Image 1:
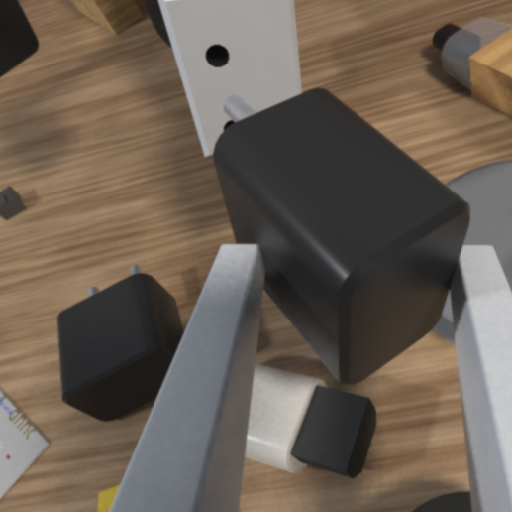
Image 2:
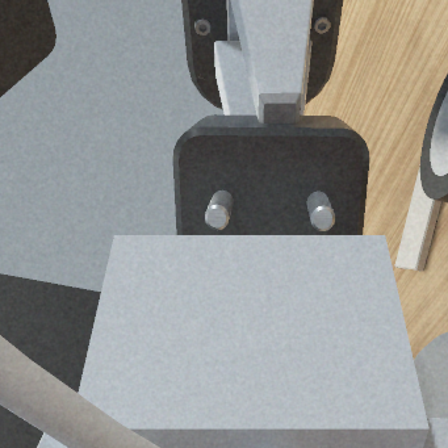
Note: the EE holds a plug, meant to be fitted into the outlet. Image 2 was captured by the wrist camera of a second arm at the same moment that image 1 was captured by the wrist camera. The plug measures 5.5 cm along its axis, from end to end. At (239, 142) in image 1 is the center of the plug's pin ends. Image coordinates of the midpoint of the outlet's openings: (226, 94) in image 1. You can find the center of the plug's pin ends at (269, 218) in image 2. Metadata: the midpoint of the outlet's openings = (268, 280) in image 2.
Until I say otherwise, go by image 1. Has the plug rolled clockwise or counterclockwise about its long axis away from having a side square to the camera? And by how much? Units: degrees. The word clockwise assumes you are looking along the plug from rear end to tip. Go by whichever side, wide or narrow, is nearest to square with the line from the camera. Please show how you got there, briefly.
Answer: Across its tip, its midline runs from (231, 145) to (248, 138)
Square to the camera, that would run from (233, 148) to (246, 135)
So it's rolled about 27° clockwise
Answer: 27° clockwise
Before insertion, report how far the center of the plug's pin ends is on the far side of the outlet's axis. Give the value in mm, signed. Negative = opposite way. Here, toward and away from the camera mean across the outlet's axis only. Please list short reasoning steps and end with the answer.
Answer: Image 1: tip at (239, 142), outlet at (226, 94)
Image 2: tip at (269, 218), outlet at (268, 280)
Let g be the gap along the axis, d the offset away from image 1's camera, and s the offset to the right in image 1
s ≈ -0.2 mm
In image 1 it looks 9.9 mm out along the axis: 0.52 g + 0.85 d = 9.9
In image 2 it looks 10.6 mm out along the axis: 0.58 g - 0.1 d - 0.81 s = 10.6
Solving: g = 18.1 mm, d = 0.6 mm
Answer: +0.6
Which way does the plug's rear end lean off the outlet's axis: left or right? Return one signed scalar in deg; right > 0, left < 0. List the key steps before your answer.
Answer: Tip at (239, 142)
50 mm back along its center line: (386, 291)
If it were straight, that would be at (296, 325)
The difference has a component of 98.4 px right
At about 5.86 px/mm, that's 98.4 / 5.86 = 16.8 mm
Its rear end leans asin(16.8 / 50) = 20° that way, so its tip points left
Answer: +20
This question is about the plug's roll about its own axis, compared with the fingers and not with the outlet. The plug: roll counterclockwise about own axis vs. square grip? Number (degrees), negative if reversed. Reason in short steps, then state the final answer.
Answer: Across its tip, its midline runs from (231, 145) to (248, 138)
Square in the fingers, that would run from (231, 146) to (248, 138)
So it's rolled about 1° clockwise
Answer: -1
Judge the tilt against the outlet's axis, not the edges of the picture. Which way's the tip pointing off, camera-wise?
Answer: Toward the camera.
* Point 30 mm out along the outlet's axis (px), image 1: (250, 174)
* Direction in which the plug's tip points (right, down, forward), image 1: [-0.61, -0.66, 0.44]
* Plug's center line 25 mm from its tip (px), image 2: (270, 194)
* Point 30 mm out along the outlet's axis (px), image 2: (266, 185)
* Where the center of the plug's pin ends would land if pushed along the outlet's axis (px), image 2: (272, 279)
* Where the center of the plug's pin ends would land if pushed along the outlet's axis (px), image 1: (226, 96)
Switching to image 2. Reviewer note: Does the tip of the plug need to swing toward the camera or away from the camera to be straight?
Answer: The tip needs to swing 20° away from the camera.
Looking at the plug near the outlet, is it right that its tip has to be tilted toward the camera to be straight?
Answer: No
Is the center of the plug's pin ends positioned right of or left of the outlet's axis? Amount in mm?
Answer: 0.5 mm right
